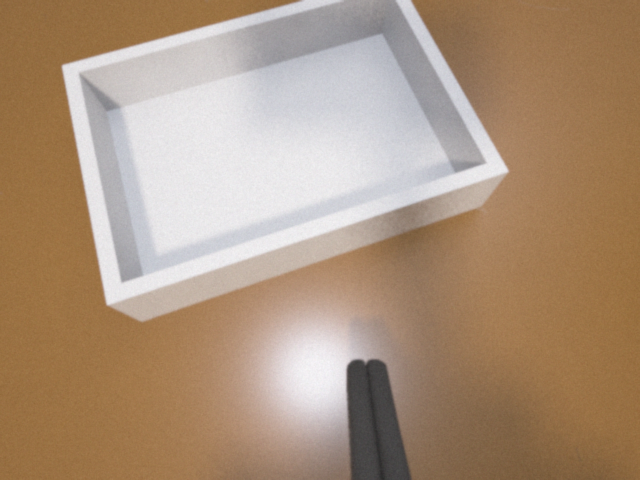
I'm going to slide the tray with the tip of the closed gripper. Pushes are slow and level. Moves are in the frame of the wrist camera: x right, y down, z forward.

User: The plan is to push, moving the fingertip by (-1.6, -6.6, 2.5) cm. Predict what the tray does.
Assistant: It slides, and turns counterclockwise by about 10° (seen from above).

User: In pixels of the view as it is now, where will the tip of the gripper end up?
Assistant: (301, 117)

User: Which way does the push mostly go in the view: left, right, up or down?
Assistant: up

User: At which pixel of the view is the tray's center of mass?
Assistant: (278, 144)

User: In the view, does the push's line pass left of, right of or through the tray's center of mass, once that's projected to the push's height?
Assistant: Right of it

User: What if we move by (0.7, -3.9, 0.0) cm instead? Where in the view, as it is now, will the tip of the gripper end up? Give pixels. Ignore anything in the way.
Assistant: (395, 203)

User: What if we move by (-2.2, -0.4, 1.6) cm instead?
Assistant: (278, 338)

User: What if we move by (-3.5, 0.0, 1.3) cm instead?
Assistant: (227, 356)

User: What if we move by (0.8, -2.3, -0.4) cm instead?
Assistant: (401, 273)

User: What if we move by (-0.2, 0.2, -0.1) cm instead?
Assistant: (354, 378)
